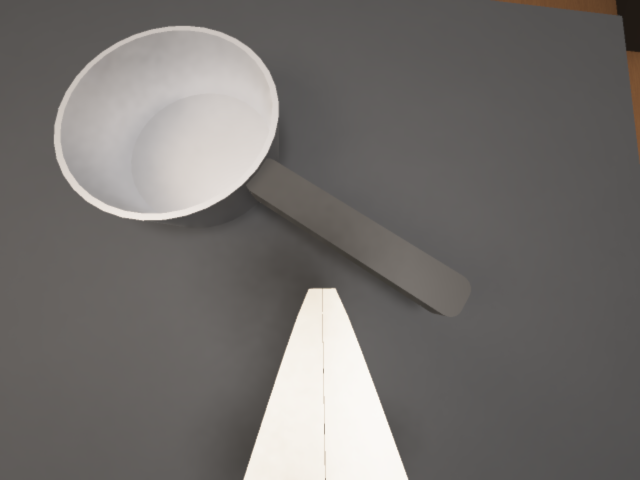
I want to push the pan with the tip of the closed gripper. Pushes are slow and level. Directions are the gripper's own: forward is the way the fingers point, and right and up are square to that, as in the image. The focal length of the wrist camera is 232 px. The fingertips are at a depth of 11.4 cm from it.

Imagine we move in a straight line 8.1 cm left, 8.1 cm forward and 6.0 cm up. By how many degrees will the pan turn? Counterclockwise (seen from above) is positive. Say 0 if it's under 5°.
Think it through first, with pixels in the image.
The push goes from [322, 295] to [180, 120].
In the image, it goes mostly up.
The center of mass is at [205, 150]. Projected to the push's height, it's at [185, 127].
The push's line passes through the center of mass.
Pushing up, through the center of mass, slides it with almost no turn.
Answer: 0

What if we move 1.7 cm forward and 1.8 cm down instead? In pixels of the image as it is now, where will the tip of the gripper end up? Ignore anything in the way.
[322, 288]

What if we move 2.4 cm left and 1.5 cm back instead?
[269, 323]

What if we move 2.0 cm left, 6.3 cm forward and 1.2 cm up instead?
[290, 204]
